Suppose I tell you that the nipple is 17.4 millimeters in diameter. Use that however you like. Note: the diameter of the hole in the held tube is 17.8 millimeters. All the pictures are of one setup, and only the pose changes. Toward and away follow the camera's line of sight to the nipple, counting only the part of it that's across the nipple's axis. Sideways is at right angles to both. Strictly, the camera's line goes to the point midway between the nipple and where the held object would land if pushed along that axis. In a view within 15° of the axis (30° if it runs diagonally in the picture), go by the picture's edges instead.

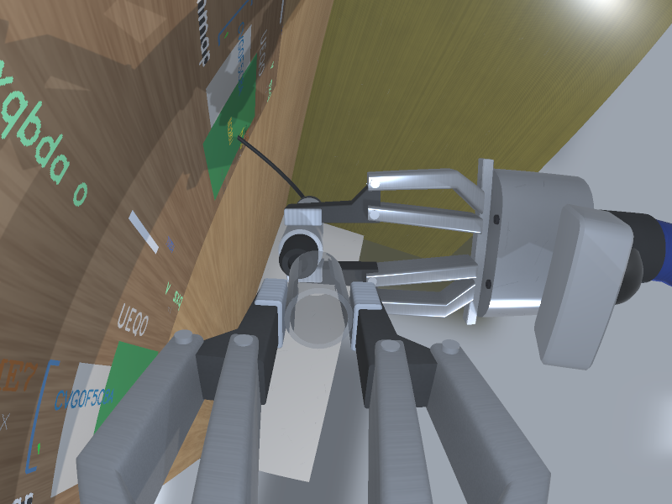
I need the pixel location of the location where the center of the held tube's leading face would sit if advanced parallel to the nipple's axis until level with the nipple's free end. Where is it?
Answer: (316, 266)

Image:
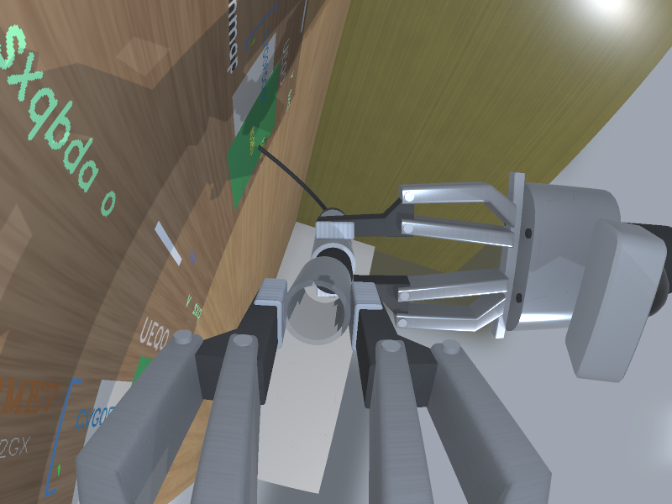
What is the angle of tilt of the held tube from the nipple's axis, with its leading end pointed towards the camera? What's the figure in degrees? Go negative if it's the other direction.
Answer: -5
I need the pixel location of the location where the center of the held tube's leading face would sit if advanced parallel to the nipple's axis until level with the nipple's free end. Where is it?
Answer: (325, 277)

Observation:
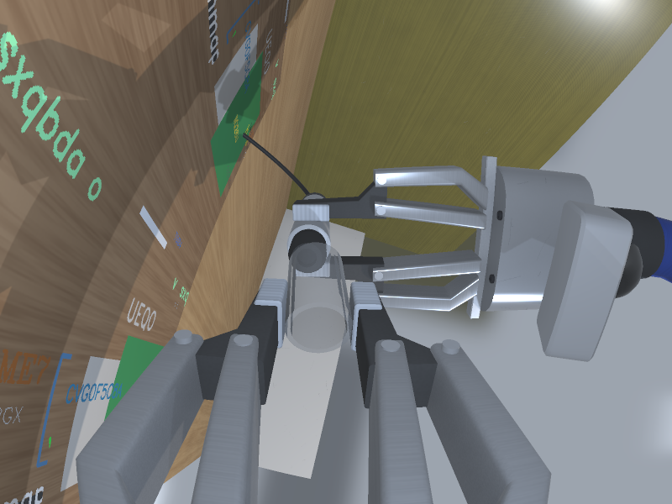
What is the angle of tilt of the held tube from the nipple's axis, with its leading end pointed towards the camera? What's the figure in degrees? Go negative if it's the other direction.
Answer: 12
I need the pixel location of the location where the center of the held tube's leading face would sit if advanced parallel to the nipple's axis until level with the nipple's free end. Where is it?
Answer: (316, 253)

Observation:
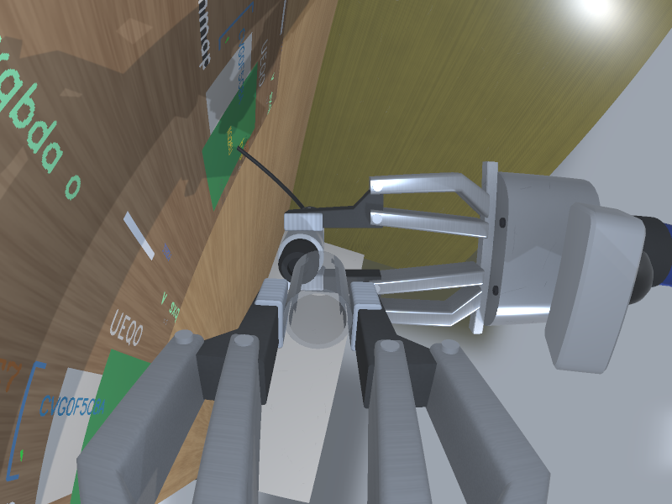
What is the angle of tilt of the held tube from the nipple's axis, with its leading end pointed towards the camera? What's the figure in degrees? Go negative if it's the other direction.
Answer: 4
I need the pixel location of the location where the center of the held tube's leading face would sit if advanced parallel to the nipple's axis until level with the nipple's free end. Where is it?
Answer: (319, 272)

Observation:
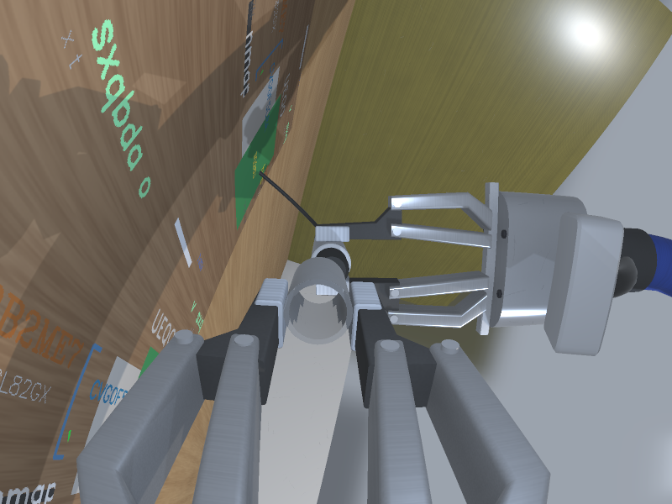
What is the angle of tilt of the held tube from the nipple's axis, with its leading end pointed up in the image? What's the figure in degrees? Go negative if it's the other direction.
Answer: 1
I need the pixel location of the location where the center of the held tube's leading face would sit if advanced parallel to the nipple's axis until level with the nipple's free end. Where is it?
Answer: (319, 270)

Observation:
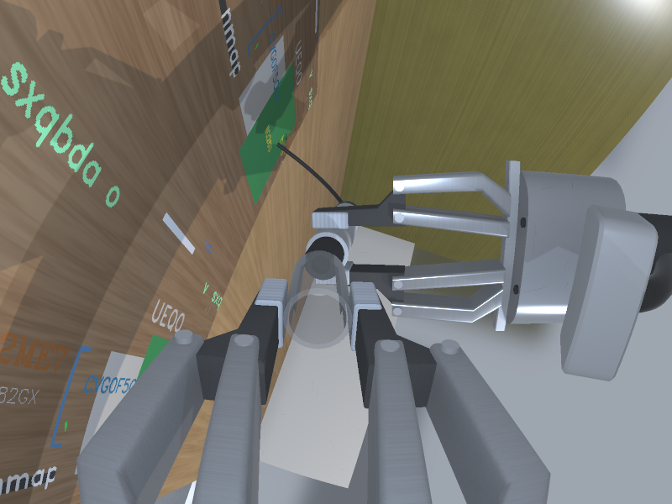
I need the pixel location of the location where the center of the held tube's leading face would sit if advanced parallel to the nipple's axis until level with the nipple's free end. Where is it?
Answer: (324, 264)

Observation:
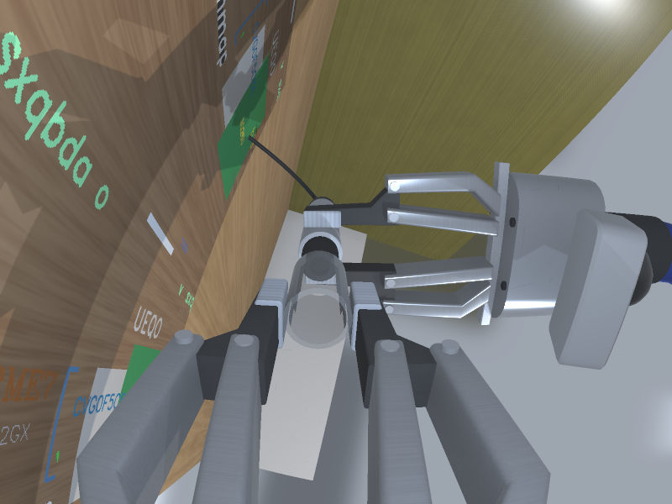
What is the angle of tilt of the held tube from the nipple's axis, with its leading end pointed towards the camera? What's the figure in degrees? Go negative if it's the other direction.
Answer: 0
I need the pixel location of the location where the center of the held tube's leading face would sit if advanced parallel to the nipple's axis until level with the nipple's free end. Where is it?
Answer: (319, 266)

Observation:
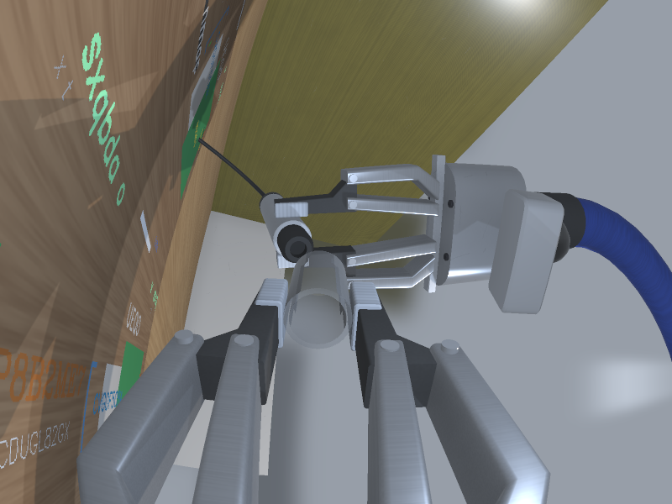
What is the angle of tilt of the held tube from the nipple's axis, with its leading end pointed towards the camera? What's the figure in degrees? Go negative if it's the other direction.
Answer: -7
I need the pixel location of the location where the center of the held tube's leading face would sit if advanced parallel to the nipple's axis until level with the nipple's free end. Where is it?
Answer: (301, 248)
